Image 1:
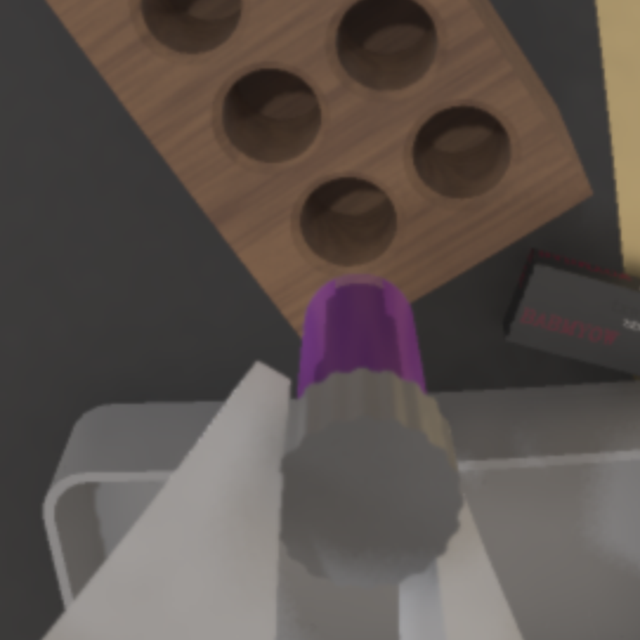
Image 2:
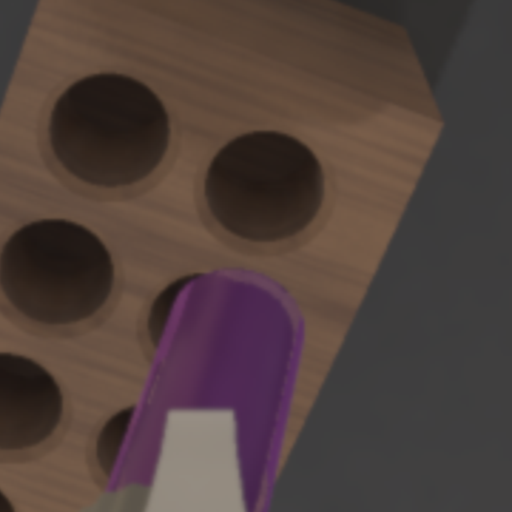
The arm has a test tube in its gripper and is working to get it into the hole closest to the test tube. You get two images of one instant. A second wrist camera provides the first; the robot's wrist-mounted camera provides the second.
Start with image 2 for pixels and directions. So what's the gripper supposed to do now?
Swing the test tube's tail end 9° right and 4° to the near side, pivoting on its tip. Move the test tube 4.1 mm right and 0.6 mm to the far side. Then push it straight in.
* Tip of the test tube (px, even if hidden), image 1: [358, 323]
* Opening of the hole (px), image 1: [348, 226]
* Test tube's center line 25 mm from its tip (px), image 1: [361, 385]
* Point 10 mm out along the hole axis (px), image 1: [346, 249]
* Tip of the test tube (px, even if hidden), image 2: [238, 323]
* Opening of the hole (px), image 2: [265, 191]
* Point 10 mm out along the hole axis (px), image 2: [266, 218]
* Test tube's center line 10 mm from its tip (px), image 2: [226, 368]
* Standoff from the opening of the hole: 43.3 mm
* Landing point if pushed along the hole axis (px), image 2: [236, 188]
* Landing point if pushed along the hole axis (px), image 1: [363, 209]
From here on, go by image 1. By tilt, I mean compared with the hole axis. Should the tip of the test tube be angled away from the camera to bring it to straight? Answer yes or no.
no
